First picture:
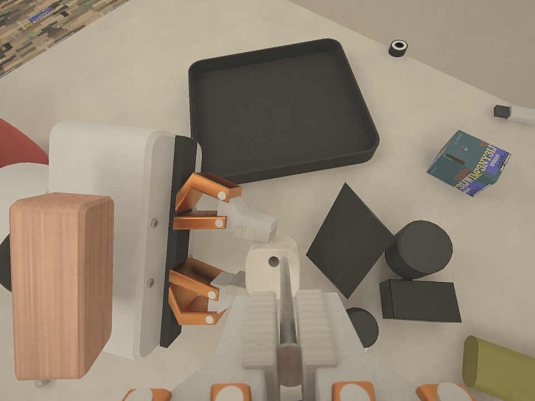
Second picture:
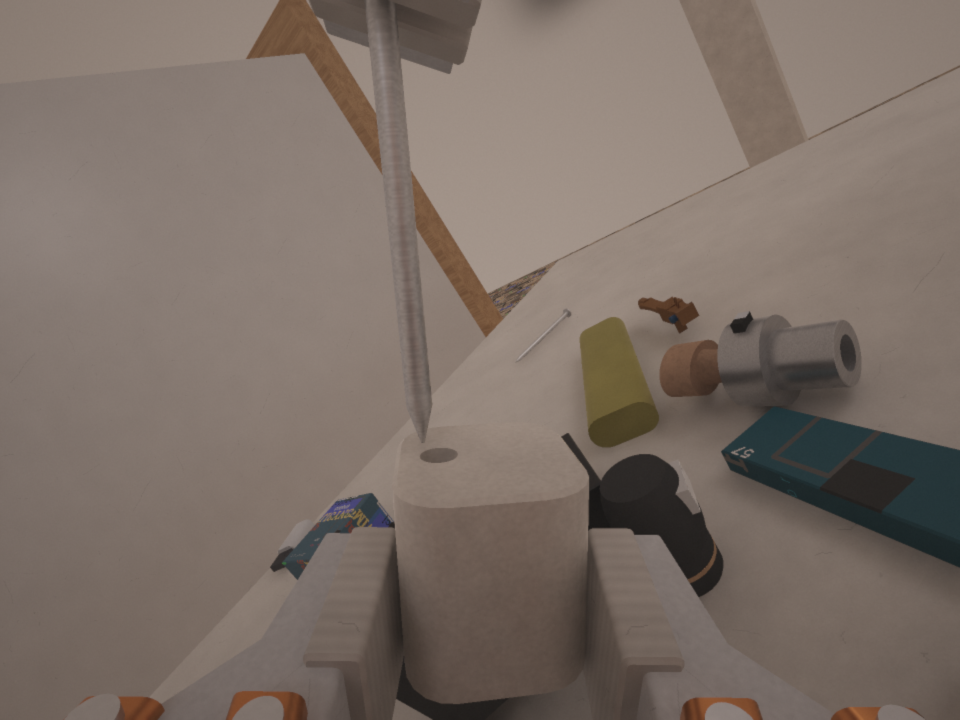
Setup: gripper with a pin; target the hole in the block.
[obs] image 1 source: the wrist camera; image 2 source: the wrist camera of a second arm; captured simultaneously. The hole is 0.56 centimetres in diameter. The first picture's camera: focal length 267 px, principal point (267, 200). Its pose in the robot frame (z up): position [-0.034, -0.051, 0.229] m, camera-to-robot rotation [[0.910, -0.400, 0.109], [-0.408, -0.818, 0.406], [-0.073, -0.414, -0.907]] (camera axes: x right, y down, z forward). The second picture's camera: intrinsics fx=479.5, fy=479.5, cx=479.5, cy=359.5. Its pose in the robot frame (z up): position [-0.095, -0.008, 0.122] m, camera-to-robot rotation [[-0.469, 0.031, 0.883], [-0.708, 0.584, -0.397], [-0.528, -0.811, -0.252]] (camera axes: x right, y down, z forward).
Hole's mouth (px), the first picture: (273, 261)
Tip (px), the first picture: (284, 257)
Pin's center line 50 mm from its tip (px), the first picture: (286, 302)
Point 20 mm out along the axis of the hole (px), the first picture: (272, 277)
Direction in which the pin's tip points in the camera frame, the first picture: [0.05, -0.07, 1.00]
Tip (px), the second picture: (423, 442)
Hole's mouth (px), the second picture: (438, 455)
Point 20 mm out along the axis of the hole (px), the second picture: (432, 320)
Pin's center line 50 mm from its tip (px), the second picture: (389, 95)
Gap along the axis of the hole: 0.2 mm
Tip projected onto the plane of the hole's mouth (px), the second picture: (423, 443)
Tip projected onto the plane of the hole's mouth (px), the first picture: (284, 257)
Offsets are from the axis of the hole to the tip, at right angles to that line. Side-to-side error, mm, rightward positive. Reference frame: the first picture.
5.0 mm
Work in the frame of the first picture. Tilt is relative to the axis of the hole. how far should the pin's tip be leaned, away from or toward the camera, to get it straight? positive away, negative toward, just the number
-2°
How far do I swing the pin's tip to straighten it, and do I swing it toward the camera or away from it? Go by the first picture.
2°, toward the camera
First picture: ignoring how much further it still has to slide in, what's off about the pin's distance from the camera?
it's too close
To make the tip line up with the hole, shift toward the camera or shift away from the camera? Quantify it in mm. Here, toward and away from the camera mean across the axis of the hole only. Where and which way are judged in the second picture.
Toward, 5.1 mm
